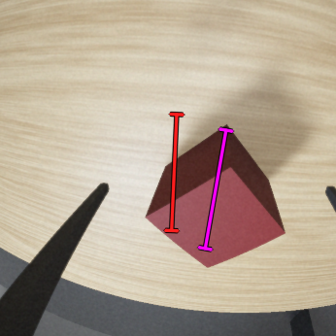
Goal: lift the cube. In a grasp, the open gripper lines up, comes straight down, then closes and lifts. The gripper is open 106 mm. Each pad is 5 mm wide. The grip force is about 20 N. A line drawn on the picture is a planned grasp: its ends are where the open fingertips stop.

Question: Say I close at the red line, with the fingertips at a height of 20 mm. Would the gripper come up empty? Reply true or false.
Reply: true
